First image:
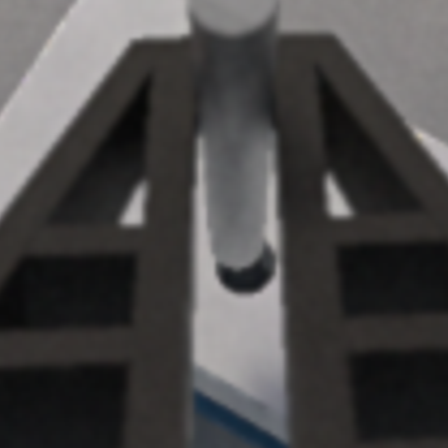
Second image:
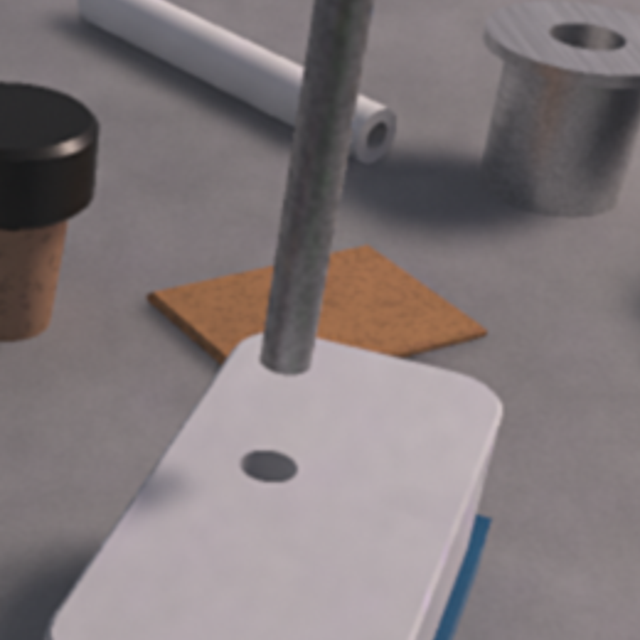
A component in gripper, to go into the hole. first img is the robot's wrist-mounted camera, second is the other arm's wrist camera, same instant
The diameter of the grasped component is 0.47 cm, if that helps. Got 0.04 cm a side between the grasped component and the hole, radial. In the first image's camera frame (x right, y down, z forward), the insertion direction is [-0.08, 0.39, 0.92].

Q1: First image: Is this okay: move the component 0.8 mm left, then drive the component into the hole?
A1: Not yet. That move goes the wrong way. Move the component 0.8 mm right. Then push it straight in.
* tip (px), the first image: (237, 240)
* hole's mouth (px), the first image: (245, 263)
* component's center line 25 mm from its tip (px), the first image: (236, 178)
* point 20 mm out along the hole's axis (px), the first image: (246, 222)
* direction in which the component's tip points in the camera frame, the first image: [-0.08, 0.39, 0.92]
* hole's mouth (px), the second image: (268, 466)
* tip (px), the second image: (285, 361)
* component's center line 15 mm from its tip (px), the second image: (310, 208)
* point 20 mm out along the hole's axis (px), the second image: (299, 275)
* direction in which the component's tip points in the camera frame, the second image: [-0.05, 0.77, 0.64]
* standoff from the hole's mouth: 10.9 mm
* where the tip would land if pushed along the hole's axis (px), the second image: (269, 461)
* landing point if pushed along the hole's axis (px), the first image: (237, 261)
